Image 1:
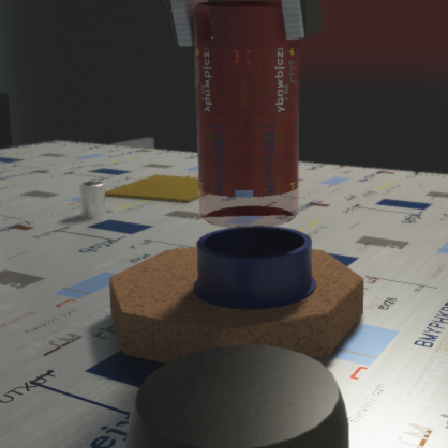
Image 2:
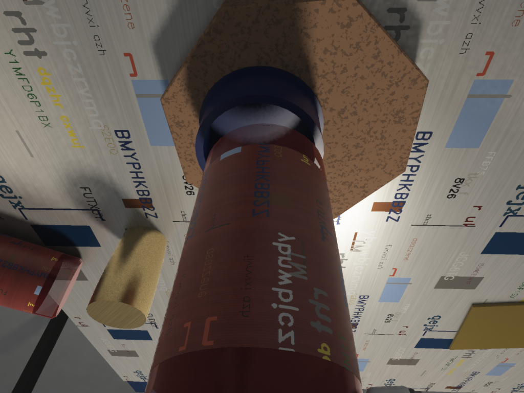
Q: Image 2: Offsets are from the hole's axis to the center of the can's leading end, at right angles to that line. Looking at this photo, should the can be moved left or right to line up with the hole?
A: It should be moved left.
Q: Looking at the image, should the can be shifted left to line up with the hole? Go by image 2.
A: Yes
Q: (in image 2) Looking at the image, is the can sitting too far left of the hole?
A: No
